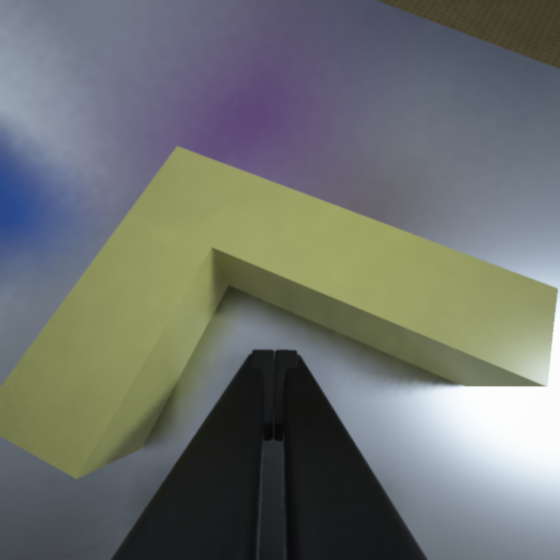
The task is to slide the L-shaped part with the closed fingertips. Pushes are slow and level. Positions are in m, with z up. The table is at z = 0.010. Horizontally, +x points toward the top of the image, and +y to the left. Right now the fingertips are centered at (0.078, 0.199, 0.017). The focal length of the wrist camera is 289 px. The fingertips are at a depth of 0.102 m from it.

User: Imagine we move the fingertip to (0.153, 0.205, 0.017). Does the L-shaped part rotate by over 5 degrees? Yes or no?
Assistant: Yes
